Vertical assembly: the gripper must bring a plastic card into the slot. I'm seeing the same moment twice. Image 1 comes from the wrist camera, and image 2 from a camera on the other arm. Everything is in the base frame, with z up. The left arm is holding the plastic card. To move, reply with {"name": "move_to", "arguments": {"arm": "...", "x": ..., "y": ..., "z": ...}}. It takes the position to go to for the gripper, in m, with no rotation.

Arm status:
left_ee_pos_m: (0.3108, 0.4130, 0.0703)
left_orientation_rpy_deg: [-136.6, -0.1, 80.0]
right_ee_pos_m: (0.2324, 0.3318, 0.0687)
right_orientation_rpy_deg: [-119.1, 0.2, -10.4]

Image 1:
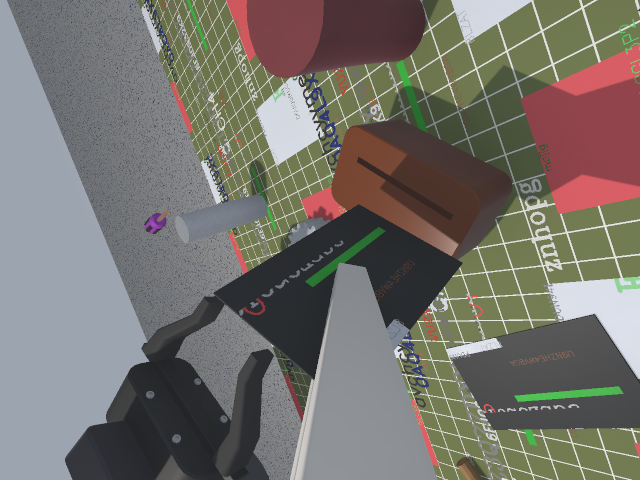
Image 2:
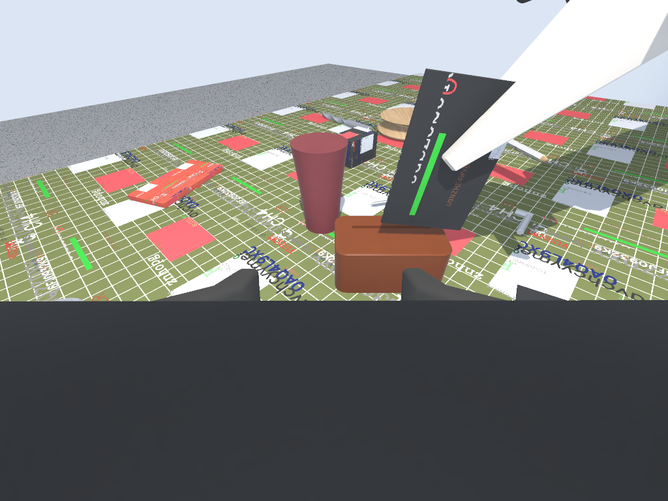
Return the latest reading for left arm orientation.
[-136.6, -0.1, 80.0]
